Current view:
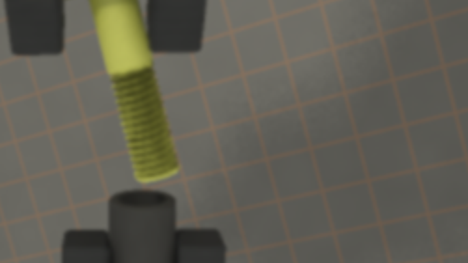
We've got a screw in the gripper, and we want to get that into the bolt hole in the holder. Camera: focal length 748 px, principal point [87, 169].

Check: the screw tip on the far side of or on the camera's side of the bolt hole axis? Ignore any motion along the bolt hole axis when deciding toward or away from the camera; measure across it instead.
camera's side

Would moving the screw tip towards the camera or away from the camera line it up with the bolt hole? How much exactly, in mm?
7 mm away

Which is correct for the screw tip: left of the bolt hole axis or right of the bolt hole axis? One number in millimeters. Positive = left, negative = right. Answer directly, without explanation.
-3

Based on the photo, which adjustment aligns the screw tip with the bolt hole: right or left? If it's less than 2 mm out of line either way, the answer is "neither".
left

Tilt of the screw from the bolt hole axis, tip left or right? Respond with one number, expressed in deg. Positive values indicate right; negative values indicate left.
+14

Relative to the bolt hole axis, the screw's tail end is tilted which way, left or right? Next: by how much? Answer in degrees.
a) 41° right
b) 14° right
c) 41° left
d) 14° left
d
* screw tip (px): [157, 173]
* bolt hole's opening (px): [142, 198]
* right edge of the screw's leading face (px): [179, 168]
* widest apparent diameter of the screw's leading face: 45 px
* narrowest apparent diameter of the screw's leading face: 12 px
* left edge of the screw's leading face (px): [136, 179]
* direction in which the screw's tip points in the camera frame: [0.26, 0.93, 0.24]
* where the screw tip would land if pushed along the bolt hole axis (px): [157, 210]
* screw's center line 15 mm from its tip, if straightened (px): [158, 86]
